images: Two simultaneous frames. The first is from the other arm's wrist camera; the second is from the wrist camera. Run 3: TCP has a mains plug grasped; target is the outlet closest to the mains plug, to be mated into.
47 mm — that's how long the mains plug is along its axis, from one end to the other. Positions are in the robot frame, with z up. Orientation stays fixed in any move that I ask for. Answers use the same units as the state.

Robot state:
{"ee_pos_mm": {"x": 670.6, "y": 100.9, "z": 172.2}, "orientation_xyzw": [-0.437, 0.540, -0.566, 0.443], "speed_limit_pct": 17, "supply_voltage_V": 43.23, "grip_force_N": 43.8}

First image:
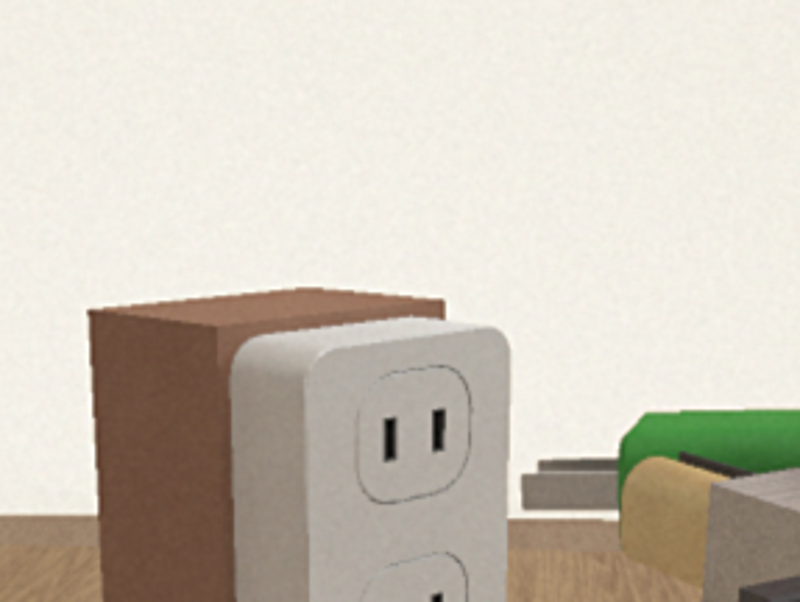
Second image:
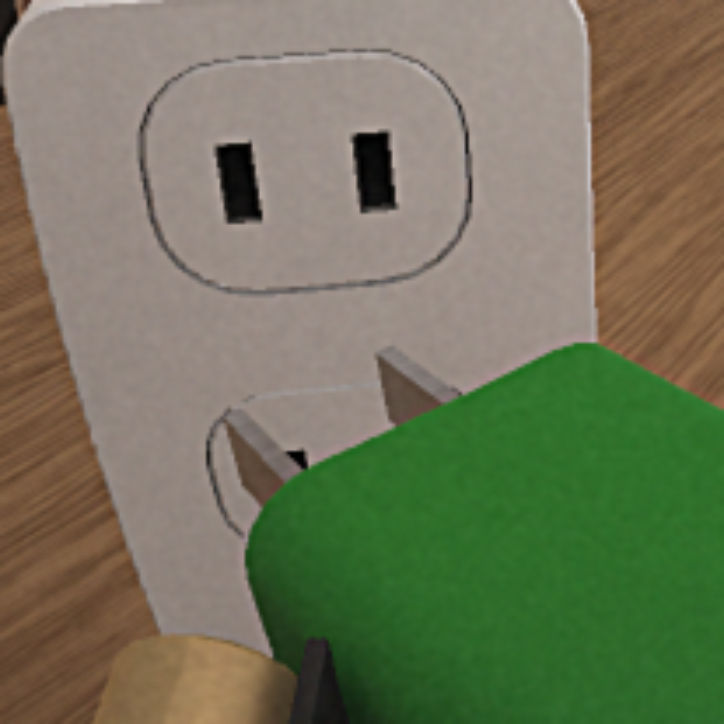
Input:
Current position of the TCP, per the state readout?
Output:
{"x": 670.6, "y": 100.9, "z": 172.2}
